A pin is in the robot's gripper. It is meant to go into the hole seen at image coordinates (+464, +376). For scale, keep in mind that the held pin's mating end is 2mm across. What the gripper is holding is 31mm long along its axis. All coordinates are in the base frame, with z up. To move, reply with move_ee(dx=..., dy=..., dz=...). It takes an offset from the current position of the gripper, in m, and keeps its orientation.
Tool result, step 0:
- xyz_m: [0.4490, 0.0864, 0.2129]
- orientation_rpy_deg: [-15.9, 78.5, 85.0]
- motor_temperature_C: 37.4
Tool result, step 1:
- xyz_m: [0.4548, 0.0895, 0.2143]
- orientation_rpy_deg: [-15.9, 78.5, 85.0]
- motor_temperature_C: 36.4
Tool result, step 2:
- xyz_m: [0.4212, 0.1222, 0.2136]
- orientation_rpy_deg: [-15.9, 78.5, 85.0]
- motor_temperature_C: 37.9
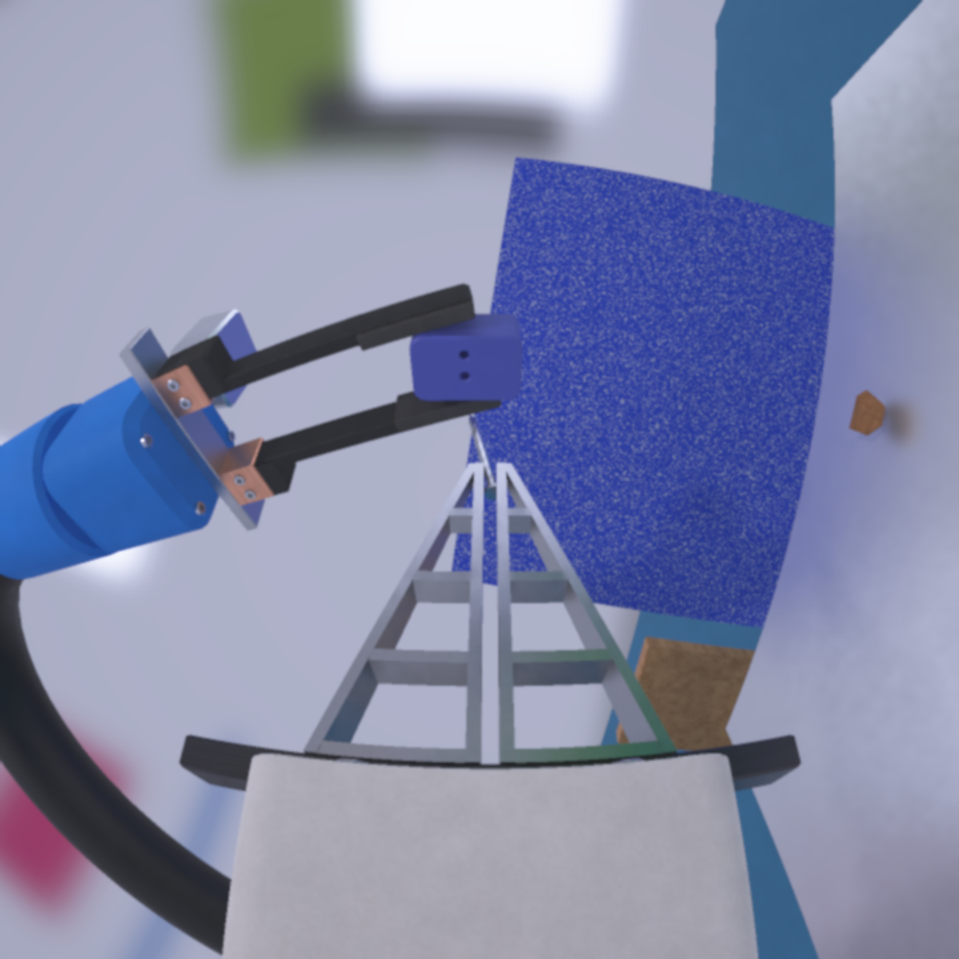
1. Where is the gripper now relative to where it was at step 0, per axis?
[-0.0278, 0.0358, 0.0007]
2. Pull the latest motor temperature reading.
37.9 C
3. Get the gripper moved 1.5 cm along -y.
move_ee(dx=0.0000, dy=-0.0150, dz=0.0000)
